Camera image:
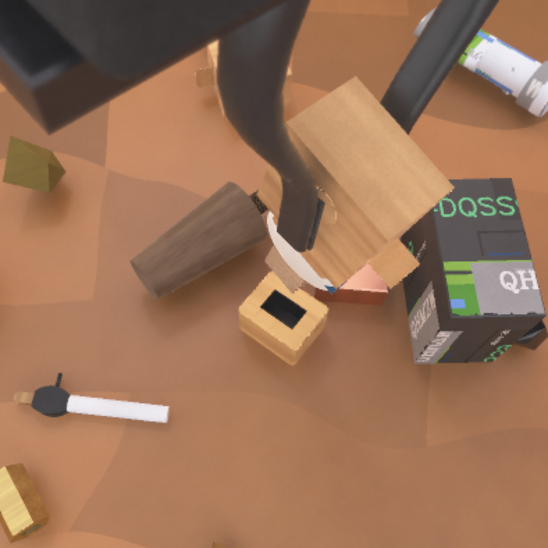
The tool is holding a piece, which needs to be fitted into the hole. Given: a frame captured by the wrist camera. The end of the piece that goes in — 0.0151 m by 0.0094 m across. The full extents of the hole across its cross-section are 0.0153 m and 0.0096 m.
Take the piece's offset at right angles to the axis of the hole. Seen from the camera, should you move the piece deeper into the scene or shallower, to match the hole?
Shallower

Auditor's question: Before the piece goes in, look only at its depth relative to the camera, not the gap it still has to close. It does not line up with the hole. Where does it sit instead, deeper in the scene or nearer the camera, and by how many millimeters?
Deeper in the scene, 2.3 mm

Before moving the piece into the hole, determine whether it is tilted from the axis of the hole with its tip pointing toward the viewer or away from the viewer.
Away

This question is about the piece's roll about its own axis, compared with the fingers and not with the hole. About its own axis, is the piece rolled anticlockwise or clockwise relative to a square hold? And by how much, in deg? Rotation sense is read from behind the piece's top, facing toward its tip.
0 deg

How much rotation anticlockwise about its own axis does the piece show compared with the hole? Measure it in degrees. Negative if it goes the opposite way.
-11

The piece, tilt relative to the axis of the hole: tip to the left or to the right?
Left

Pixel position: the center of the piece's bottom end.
(287, 270)

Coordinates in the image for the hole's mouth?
(283, 309)

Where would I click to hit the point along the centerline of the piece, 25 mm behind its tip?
(307, 243)

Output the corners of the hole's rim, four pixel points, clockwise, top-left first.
(275, 289), (306, 311), (292, 329), (260, 307)

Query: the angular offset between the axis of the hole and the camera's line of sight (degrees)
25 deg

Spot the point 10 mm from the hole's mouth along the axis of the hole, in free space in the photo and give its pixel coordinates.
(284, 297)

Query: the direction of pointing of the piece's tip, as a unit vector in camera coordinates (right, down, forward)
[-0.16, 0.24, 0.96]

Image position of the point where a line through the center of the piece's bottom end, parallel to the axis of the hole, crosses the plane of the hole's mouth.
(284, 303)

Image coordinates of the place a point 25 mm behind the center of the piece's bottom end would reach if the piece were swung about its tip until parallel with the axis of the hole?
(292, 230)

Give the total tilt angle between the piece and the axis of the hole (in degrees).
14 deg
